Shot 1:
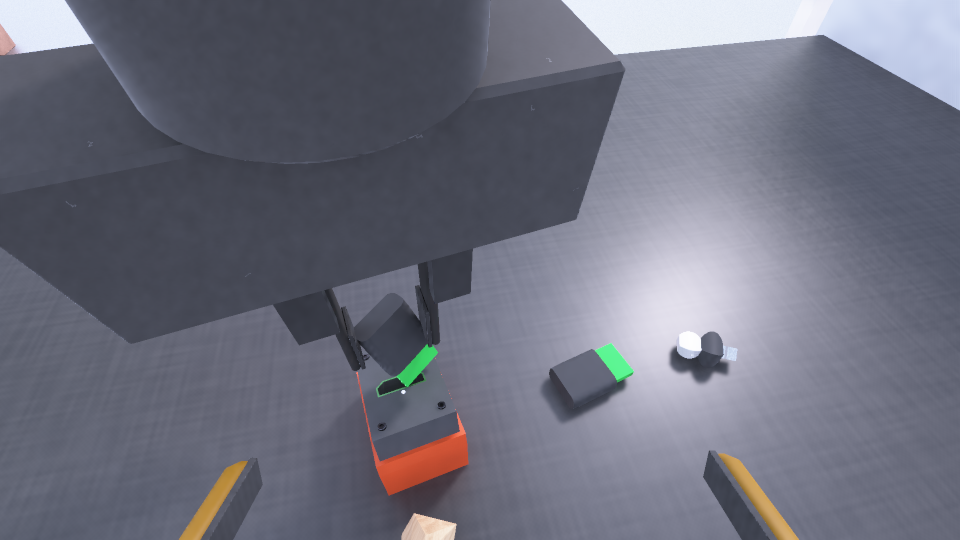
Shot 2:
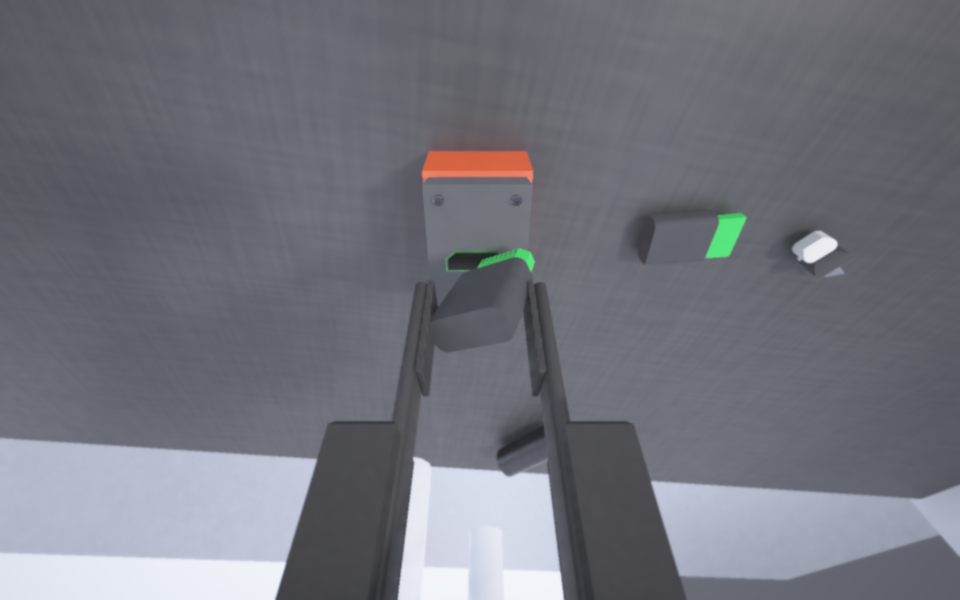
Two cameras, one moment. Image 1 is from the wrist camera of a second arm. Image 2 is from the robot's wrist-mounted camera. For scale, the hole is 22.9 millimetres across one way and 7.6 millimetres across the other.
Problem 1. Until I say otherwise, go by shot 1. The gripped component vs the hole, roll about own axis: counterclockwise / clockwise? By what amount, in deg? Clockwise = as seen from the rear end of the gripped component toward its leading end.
25 degrees counterclockwise
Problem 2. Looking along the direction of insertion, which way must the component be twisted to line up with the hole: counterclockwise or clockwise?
clockwise
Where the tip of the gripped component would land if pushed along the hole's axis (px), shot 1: x=420, y=372
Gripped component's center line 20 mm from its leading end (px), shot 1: x=401, y=345
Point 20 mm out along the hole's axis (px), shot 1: x=392, y=354
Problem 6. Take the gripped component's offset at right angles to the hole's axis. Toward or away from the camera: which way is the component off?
Away from the camera
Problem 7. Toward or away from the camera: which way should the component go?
Toward the camera
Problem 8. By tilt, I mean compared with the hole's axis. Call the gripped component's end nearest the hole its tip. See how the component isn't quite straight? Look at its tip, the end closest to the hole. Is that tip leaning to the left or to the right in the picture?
Right
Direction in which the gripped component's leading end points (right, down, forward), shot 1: [0.31, 0.64, 0.70]
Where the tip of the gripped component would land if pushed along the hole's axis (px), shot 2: x=503, y=257
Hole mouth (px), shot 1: x=400, y=382
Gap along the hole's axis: 5 mm
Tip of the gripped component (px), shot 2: x=504, y=261
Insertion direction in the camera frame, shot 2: [0.00, -0.48, 0.88]
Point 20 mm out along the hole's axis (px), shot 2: x=475, y=283
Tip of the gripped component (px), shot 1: x=418, y=366
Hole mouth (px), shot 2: x=476, y=261
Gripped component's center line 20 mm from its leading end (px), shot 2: x=490, y=288
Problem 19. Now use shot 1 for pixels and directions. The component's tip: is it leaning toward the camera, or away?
away
